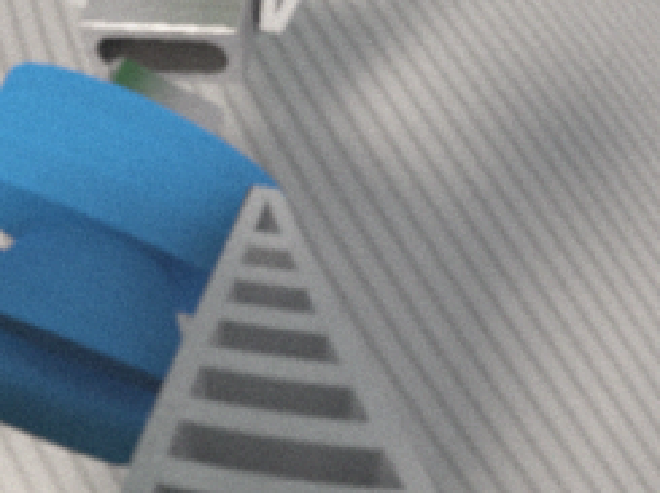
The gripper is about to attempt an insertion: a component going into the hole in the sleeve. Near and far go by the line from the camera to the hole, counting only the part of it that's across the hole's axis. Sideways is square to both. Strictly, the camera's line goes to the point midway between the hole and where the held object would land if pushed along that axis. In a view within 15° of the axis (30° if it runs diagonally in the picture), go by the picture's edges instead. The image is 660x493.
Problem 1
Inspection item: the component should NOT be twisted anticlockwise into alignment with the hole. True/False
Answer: False
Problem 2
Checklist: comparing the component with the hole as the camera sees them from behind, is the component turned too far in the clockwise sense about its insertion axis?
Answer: Yes
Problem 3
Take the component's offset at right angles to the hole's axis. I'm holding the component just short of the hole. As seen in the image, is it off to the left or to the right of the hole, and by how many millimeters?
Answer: To the right, 3.4 mm
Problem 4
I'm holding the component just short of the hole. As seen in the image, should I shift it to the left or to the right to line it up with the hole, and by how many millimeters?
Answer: To the left, 3.4 mm
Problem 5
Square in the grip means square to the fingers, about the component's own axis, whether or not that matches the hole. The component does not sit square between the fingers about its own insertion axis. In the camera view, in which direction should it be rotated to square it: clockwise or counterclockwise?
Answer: Counterclockwise
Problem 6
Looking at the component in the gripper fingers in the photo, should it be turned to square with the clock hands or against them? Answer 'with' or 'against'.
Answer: against
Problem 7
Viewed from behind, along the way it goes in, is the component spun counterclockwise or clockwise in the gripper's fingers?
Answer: clockwise
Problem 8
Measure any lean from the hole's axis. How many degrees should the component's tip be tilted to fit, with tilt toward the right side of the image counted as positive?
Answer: -6°
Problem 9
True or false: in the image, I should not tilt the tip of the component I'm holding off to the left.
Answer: False
